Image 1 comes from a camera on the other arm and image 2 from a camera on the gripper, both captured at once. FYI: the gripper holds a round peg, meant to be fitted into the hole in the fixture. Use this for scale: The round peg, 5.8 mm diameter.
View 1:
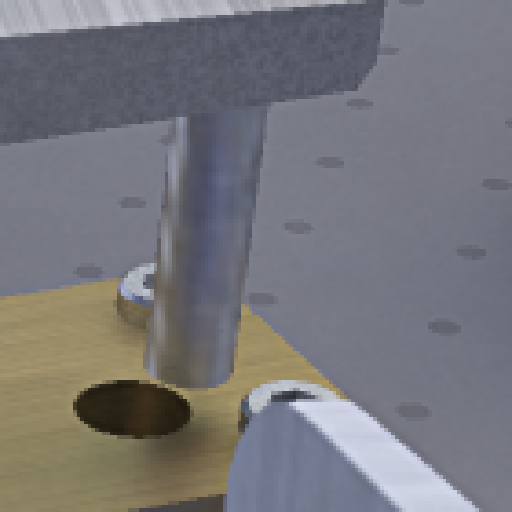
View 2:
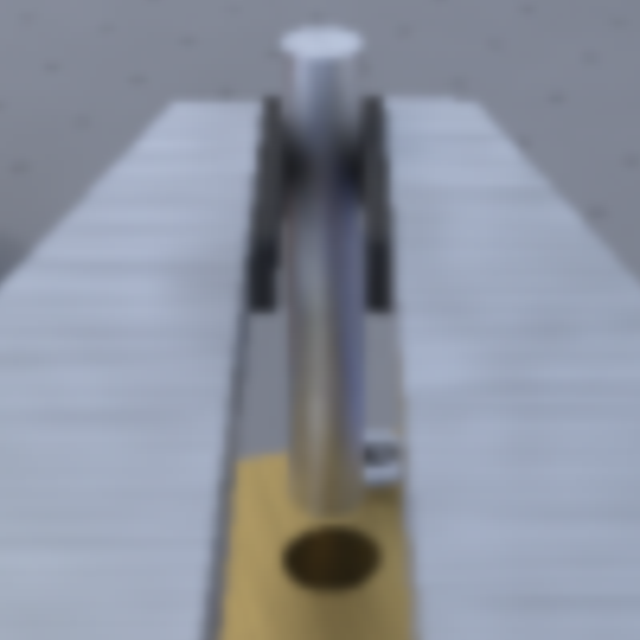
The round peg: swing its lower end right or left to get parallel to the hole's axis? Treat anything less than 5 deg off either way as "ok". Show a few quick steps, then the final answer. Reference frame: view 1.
Lower end at [188, 366]
10 mm back along its center line: [205, 233]
If it were straight, that would be at [198, 230]
The difference has a component of 6.4 px right
At about 16.02 px/mm, that's 6.4 / 16.02 = 0.4 mm
Its rear end leans asin(0.4 / 10) = 2° that way, so its lower end points left
=> ok
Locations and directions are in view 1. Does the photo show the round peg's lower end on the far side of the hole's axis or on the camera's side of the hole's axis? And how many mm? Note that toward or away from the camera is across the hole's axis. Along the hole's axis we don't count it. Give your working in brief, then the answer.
View 1: lower end at [188, 366], hole at [132, 408]
View 2: lower end at [326, 495], hole at [331, 558]
Let g be the gap along the axis, d the offset away from view 1's camera, and s the offset to the right in view 1
s ≈ 3.4 mm
In view 1 it looks 3.0 mm out along the axis: 0.87 g + 0.49 d - 0.01 s = 3.0
In view 2 it looks -0.1 mm across the axis (right is positive): -0.96 d + 0.26 s = -0.1
Solving: g = 2.9 mm, d = 1.0 mm
=> Far side, 1.0 mm
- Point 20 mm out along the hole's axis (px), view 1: [149, 133]
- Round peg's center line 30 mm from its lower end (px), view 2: [323, 137]
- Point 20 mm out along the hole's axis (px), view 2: [319, 327]
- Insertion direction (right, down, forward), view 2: [0.05, 0.95, 0.30]
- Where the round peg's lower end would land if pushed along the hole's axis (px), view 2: [328, 527]
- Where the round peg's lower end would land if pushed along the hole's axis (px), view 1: [185, 404]
